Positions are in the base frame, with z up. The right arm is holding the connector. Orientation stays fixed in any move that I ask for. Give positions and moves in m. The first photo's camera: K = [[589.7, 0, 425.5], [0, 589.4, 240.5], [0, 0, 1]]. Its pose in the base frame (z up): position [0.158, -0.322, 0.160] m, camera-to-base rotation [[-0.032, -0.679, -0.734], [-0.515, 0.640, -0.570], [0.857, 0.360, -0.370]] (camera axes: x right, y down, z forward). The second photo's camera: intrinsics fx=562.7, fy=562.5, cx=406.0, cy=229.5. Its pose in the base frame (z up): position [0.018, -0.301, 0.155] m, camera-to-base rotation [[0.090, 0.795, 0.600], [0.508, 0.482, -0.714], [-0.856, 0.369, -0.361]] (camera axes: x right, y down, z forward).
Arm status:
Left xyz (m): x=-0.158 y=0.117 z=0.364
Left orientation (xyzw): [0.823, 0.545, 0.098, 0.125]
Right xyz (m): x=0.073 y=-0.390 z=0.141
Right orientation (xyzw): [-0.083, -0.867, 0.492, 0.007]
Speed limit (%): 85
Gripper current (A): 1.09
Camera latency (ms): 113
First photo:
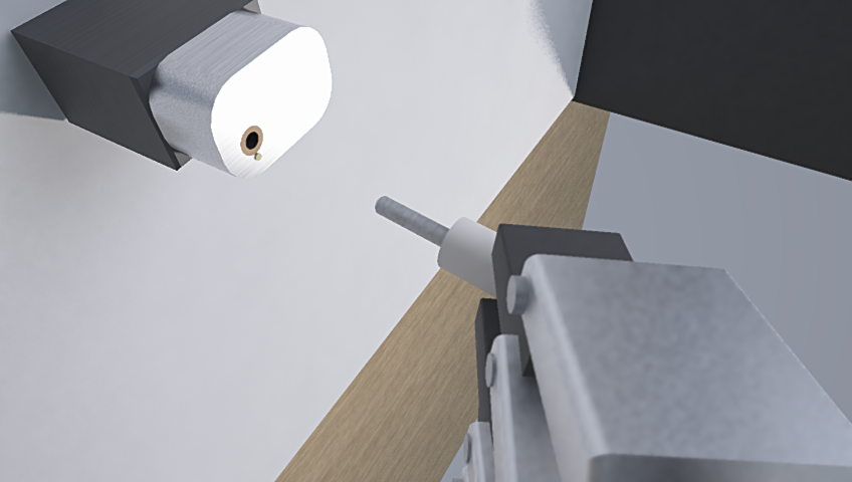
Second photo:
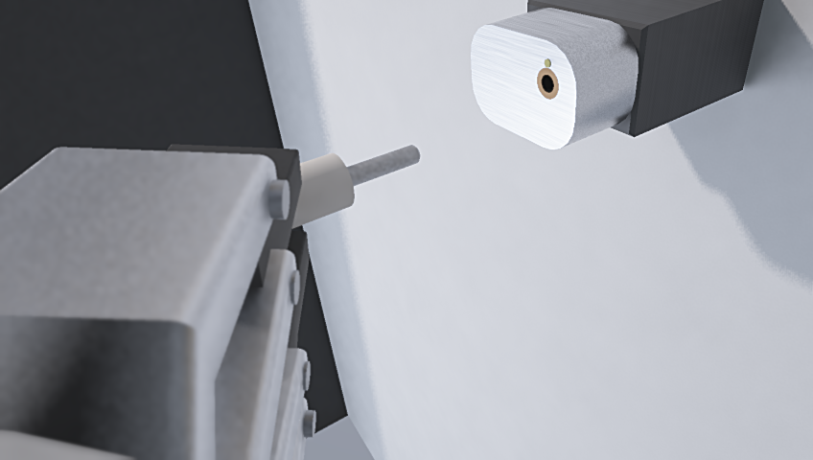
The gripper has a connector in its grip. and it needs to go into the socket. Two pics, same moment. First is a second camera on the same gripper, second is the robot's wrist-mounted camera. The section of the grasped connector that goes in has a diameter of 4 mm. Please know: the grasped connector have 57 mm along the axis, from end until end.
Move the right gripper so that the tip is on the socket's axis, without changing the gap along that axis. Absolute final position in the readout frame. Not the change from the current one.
x=0.071 y=-0.395 z=0.141

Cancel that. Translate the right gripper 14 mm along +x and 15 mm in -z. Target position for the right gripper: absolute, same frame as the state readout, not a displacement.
x=0.087 y=-0.390 z=0.126
